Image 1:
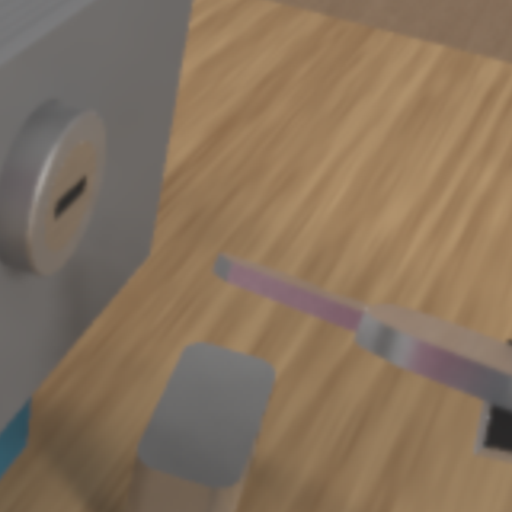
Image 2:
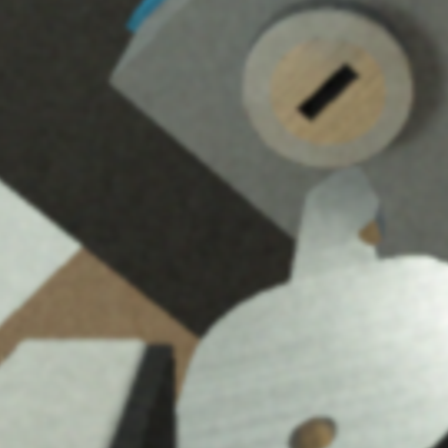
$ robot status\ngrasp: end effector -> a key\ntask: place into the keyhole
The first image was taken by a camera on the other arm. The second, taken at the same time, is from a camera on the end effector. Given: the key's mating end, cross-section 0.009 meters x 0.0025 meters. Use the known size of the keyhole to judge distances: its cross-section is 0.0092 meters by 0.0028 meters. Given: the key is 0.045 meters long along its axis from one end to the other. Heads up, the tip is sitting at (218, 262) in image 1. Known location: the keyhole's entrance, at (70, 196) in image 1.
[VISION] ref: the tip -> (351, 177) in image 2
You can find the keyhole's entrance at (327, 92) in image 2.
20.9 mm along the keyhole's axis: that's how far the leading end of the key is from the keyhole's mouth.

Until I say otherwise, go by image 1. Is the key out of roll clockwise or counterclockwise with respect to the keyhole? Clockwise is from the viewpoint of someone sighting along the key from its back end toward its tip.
clockwise
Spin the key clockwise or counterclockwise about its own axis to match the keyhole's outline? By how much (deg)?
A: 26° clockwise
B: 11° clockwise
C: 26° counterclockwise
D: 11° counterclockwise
C
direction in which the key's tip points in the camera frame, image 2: [0.08, -0.41, 0.91]
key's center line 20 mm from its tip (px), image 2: (339, 288)
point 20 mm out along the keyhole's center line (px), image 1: (213, 243)
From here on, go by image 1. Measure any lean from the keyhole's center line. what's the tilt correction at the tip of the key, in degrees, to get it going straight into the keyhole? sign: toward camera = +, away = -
+4°
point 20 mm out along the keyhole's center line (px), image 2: (324, 163)
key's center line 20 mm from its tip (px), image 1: (369, 320)
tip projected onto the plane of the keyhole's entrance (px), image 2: (350, 102)
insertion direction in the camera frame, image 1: [-0.88, -0.35, 0.32]
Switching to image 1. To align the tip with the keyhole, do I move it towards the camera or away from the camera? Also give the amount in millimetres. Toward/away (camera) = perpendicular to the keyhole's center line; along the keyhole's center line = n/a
2.6 mm towards
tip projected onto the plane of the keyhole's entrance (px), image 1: (72, 213)
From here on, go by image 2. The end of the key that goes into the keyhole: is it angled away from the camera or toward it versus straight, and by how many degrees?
Toward the camera, 3°
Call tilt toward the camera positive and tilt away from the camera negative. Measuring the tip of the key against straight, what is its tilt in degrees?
+3°
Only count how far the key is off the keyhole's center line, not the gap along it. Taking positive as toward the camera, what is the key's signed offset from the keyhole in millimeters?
-1.3 mm
